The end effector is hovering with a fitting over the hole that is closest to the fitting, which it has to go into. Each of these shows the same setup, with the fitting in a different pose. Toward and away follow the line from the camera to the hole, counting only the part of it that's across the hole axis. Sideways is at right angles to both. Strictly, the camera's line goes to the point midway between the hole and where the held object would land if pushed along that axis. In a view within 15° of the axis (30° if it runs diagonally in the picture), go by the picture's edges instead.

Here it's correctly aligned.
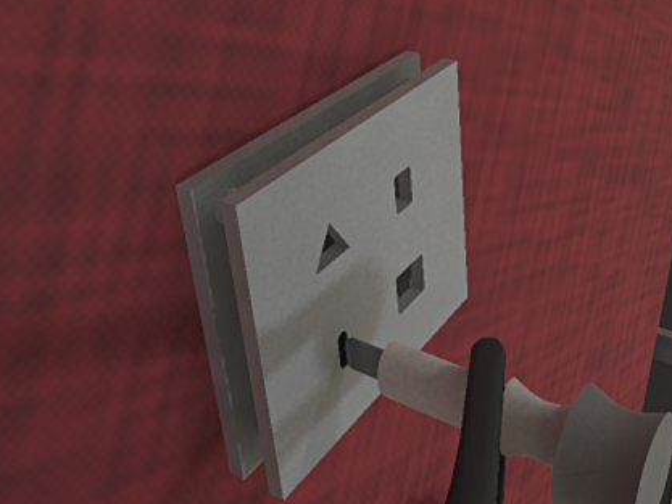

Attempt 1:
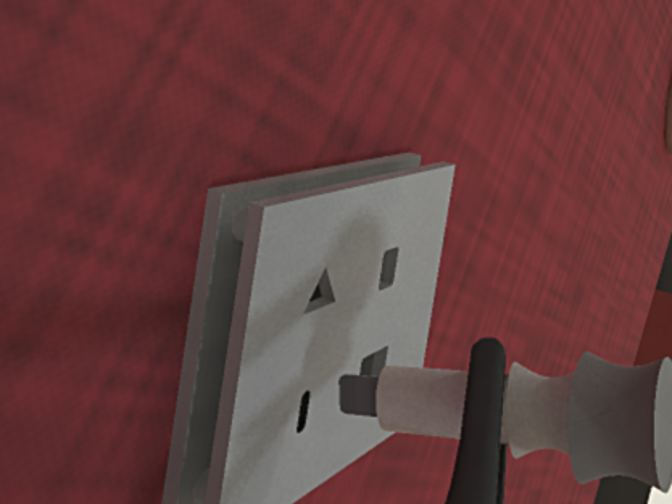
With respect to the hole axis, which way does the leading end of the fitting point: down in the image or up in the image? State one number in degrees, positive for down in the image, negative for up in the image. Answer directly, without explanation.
14
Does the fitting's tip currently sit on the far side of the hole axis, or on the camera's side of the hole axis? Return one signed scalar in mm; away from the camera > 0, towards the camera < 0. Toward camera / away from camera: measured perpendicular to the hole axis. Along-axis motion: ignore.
-3
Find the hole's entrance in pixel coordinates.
x=303, y=411

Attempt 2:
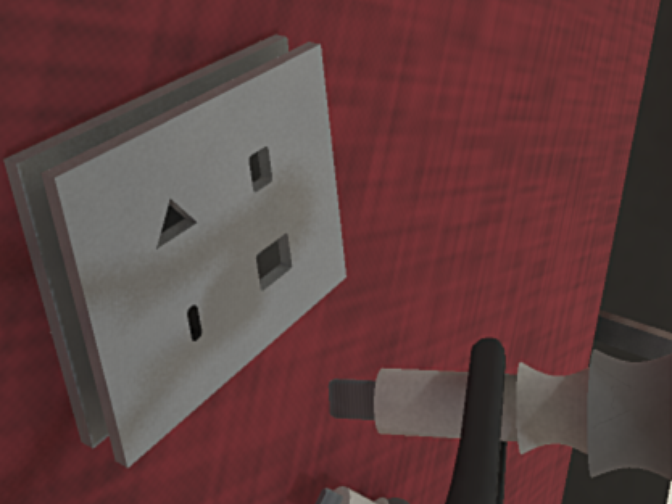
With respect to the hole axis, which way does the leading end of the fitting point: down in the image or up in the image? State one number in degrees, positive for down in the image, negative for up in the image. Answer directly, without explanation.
18
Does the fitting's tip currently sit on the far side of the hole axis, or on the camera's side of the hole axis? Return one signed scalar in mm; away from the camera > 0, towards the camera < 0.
2
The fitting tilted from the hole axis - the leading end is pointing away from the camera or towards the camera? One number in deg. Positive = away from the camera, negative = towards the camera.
-8
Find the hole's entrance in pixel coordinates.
x=194, y=323
